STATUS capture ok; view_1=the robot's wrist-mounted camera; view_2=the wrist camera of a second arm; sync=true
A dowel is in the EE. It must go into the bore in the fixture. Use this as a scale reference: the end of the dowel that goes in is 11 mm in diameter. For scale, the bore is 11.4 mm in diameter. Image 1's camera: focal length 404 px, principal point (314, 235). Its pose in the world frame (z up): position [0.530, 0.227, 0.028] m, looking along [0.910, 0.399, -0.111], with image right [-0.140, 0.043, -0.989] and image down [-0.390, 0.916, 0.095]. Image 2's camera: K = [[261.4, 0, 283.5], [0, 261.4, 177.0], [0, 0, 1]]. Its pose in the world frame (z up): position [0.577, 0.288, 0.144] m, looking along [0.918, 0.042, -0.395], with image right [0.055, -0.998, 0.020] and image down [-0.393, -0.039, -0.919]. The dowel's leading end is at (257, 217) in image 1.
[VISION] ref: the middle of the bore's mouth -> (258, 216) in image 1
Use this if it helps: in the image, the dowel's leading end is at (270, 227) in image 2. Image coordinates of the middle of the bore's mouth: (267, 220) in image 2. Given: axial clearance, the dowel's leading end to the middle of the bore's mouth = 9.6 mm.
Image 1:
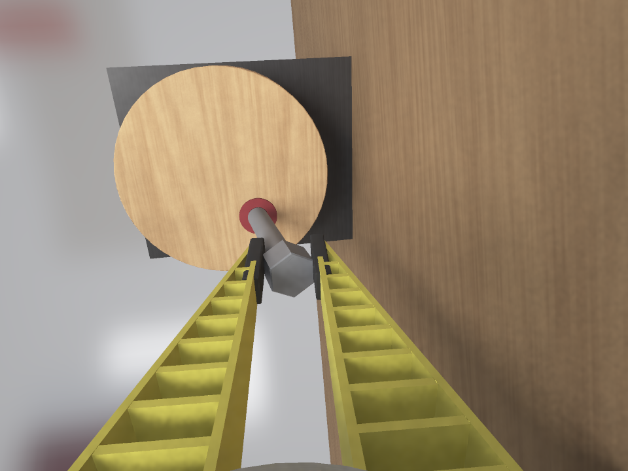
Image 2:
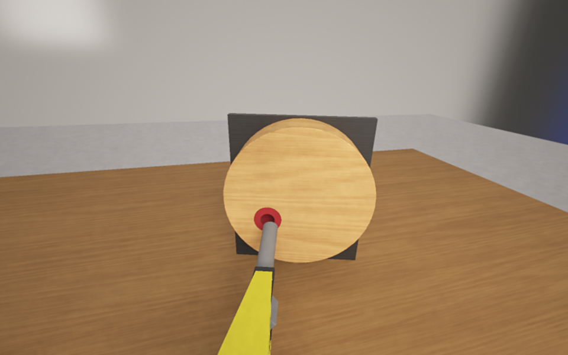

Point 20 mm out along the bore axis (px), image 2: (264, 235)
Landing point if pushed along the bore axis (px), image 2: (271, 220)
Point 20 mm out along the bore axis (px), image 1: (258, 229)
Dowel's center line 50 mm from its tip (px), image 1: (280, 254)

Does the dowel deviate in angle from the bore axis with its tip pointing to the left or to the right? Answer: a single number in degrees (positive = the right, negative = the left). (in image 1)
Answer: -11

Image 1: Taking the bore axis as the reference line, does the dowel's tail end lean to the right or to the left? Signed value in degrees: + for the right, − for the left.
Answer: 11
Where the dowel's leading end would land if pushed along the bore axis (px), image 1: (257, 211)

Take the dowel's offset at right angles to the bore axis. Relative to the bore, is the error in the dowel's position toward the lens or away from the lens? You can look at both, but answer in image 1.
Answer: Toward the lens

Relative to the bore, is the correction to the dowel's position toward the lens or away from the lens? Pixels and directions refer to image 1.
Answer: Away from the lens
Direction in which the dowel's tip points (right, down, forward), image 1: [-0.32, -0.37, 0.87]
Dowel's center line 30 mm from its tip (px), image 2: (265, 260)

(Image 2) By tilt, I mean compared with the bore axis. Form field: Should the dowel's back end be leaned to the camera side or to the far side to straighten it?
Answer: The back end should be leaned 10° to the camera side.
